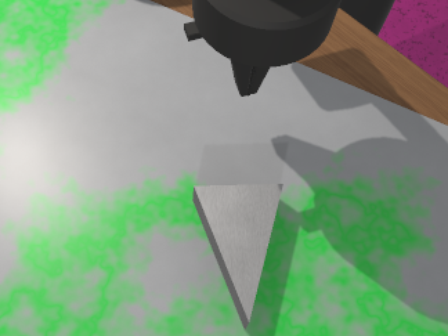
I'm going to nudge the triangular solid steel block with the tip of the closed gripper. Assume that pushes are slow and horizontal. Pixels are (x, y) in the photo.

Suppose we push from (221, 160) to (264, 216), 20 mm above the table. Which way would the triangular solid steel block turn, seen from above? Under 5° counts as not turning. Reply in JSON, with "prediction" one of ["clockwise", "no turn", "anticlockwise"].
{"prediction": "clockwise"}
